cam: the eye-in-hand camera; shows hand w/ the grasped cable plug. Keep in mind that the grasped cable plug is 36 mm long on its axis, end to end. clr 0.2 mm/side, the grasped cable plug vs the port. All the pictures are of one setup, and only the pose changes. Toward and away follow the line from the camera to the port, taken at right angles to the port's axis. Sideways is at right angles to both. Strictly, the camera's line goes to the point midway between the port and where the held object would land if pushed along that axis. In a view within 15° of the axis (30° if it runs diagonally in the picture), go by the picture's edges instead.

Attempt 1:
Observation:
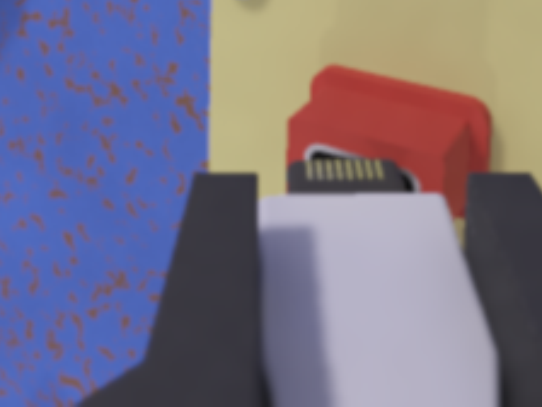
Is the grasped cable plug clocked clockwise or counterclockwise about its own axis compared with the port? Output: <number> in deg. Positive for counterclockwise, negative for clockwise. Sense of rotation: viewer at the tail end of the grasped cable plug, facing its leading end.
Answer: 1
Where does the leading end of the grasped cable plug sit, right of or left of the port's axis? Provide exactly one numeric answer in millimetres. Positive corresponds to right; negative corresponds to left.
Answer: -2
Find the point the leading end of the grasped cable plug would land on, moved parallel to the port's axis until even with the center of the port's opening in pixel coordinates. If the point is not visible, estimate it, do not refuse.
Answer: (353, 162)

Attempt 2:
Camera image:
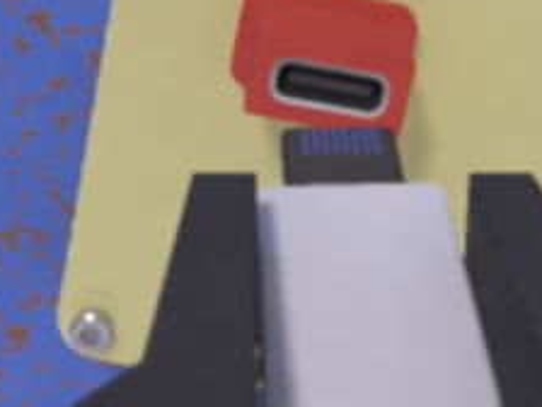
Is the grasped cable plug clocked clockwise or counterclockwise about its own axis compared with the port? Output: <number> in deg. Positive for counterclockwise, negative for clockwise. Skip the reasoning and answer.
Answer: 11
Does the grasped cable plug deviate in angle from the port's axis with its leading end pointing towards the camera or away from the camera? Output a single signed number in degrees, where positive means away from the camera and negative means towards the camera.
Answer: -17
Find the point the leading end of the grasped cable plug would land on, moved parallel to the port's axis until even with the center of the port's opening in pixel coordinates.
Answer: (331, 98)

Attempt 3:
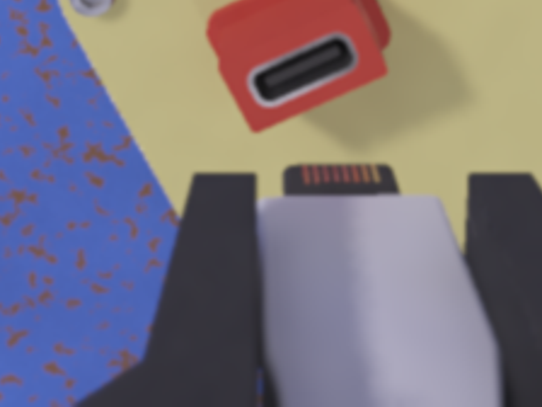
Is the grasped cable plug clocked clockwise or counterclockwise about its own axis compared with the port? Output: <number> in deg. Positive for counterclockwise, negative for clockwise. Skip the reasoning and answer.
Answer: -26
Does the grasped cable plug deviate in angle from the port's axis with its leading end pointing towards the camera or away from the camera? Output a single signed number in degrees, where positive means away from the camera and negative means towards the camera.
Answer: 2
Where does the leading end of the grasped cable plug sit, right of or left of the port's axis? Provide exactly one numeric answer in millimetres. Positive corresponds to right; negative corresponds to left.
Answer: 2
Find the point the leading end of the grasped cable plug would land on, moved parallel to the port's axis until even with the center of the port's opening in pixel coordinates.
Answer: (327, 116)

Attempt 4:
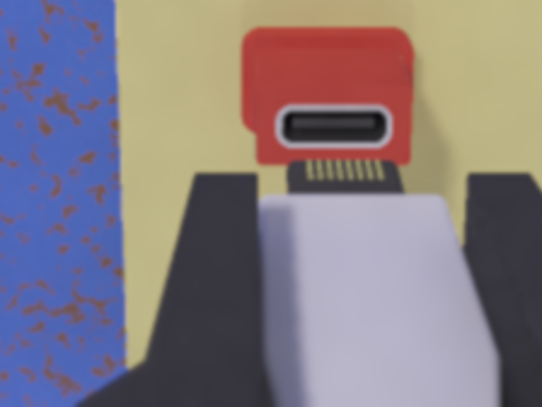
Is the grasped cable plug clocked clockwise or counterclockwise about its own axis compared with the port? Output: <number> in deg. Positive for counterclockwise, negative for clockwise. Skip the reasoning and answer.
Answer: 0
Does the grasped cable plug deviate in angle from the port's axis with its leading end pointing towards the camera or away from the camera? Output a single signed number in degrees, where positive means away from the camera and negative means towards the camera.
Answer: 0
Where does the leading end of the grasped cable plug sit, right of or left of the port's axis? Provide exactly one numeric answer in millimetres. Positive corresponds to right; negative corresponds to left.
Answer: 0
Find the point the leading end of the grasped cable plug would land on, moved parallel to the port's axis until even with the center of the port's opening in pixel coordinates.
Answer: (334, 126)

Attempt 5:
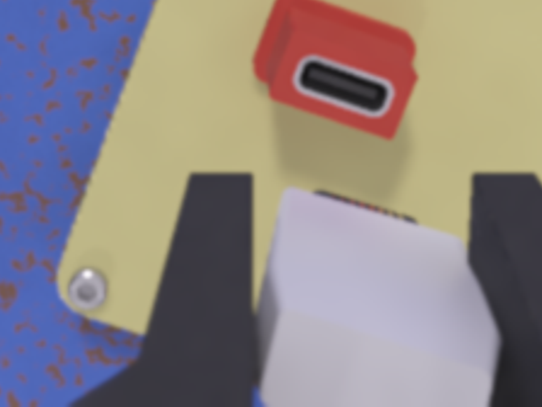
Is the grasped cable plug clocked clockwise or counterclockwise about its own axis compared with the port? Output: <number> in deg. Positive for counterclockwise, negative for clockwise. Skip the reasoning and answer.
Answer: 6
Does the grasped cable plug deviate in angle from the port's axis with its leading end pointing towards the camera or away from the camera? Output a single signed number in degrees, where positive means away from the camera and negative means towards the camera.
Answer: 14
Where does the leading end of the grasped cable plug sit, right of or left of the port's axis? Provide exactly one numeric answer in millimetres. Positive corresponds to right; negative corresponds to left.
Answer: -3
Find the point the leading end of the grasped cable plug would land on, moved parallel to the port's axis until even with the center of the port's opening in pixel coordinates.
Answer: (332, 113)

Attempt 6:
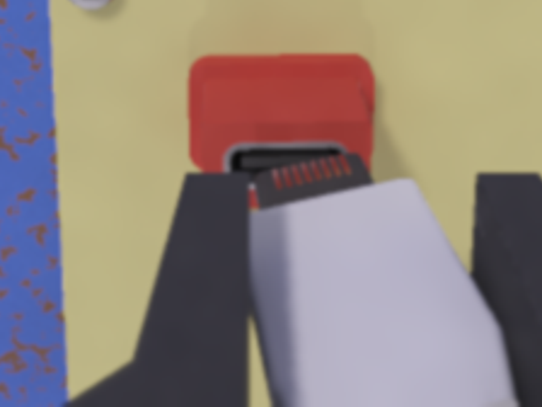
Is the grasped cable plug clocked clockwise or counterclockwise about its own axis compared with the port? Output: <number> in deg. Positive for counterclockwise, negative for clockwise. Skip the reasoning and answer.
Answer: 8
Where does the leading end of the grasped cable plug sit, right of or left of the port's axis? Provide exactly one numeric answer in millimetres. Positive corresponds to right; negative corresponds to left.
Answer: 2
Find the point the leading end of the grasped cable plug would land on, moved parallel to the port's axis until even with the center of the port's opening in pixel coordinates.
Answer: (307, 169)

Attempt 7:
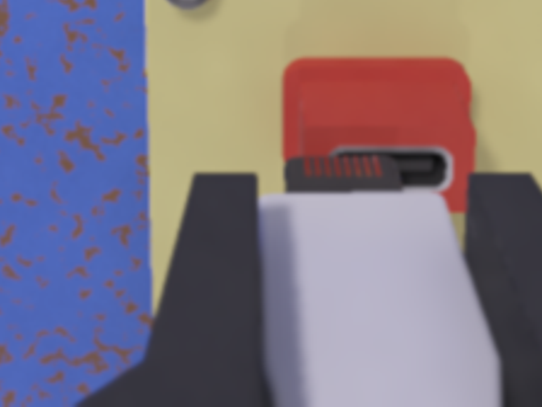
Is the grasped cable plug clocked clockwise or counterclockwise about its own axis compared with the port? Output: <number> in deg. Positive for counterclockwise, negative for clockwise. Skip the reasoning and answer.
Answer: 0
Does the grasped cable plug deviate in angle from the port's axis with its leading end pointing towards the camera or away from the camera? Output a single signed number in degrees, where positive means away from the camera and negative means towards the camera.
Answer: -2
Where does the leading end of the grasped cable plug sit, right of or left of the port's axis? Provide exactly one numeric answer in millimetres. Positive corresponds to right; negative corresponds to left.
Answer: -5
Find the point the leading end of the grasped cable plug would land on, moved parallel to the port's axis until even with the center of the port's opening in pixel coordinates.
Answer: (339, 169)

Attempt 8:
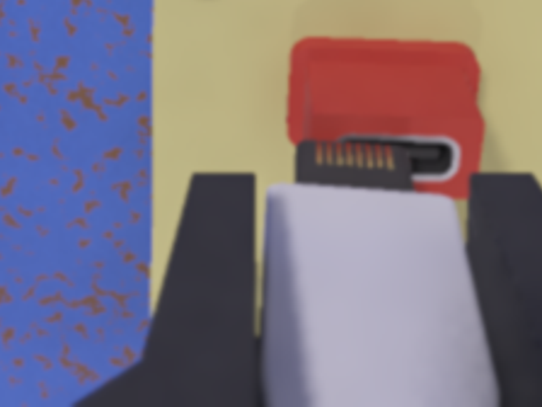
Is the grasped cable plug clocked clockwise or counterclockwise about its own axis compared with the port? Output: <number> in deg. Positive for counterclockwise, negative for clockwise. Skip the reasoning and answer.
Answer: -1
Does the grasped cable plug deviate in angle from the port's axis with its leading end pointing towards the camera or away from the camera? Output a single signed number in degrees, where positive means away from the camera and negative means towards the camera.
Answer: -2
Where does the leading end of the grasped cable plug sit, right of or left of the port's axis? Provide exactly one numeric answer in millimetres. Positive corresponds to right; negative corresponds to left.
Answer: -5
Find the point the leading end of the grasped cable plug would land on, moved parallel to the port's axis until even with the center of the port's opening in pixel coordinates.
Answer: (350, 153)
